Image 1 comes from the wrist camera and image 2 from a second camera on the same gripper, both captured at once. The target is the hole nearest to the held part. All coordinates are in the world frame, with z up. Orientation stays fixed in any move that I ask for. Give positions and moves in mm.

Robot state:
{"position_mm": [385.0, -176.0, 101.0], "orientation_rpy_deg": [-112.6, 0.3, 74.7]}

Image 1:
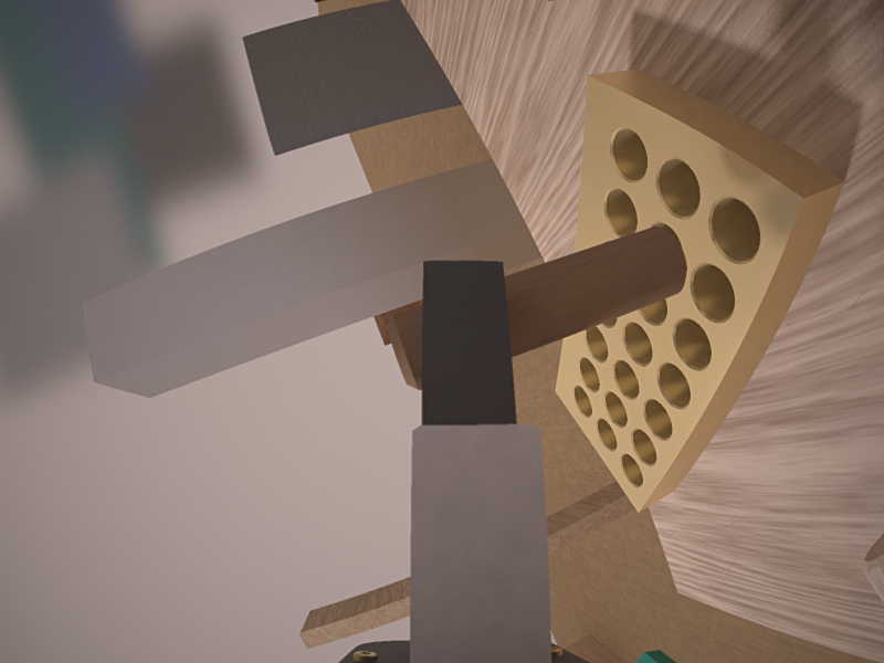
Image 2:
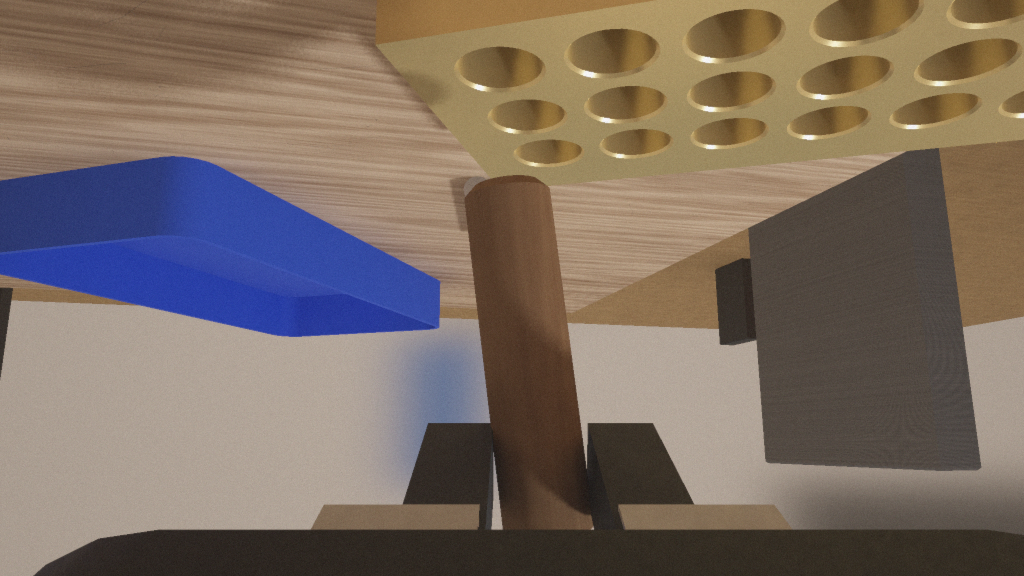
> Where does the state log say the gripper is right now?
[385.0, -176.0, 101.0]

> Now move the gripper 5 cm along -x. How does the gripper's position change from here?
[-50.0, 0.0, 0.0]
